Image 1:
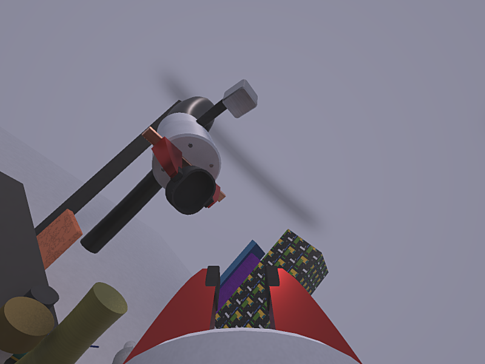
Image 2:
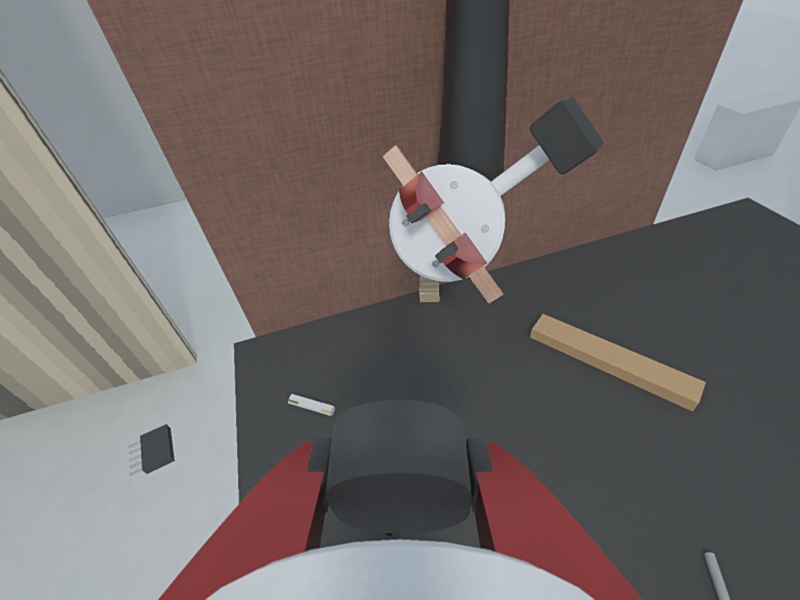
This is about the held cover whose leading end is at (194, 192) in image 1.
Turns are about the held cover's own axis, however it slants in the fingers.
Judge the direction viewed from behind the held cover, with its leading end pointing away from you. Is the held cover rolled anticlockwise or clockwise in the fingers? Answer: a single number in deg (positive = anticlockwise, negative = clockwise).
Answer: +4.9
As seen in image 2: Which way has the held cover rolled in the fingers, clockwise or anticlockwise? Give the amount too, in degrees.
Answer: anticlockwise, 4.9°
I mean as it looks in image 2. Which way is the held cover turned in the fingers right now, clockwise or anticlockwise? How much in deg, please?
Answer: anticlockwise, 4.9°
